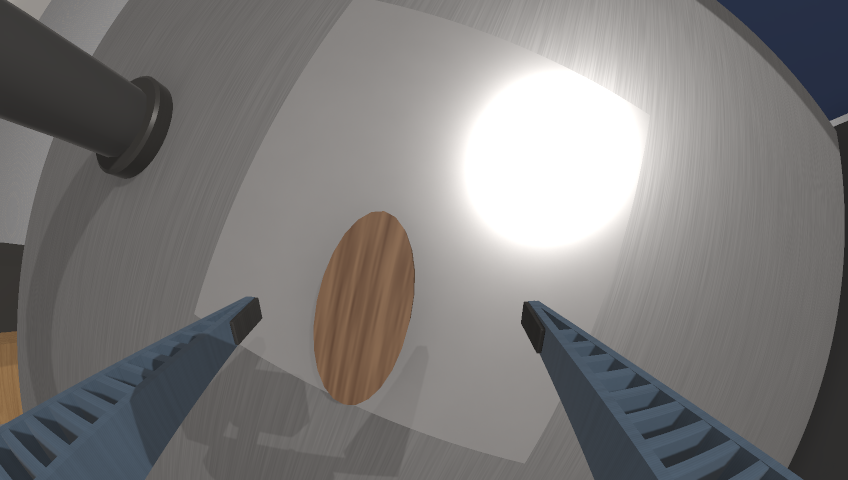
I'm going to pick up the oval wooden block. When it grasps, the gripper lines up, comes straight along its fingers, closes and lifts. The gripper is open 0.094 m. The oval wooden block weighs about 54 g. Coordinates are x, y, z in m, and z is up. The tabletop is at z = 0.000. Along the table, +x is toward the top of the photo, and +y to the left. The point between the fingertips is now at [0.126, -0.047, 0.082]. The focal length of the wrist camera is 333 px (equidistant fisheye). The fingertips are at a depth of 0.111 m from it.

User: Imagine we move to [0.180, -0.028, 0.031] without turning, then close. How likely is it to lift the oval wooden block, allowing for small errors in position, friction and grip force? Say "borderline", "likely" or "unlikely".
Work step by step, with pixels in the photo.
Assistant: Open fingertips: [277, 195] and [454, 192]
Their height above the table: 0.031 m
Way in: clear.
Between the pads: nothing. They close 0.025 m to the side of it.
Answer: unlikely

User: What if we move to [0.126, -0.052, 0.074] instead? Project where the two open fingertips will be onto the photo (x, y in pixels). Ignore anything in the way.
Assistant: [280, 306] and [528, 309]

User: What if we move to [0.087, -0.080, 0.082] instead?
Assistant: [348, 416] and [595, 404]

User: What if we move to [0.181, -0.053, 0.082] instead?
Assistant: [280, 161] and [532, 159]

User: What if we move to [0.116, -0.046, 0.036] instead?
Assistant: [301, 318] and [492, 321]

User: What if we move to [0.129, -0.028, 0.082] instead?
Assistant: [220, 296] and [468, 305]

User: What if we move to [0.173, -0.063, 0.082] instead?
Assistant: [304, 179] and [560, 180]

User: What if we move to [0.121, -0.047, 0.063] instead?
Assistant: [281, 314] and [508, 318]

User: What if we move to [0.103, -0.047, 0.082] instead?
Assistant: [263, 366] and [519, 374]
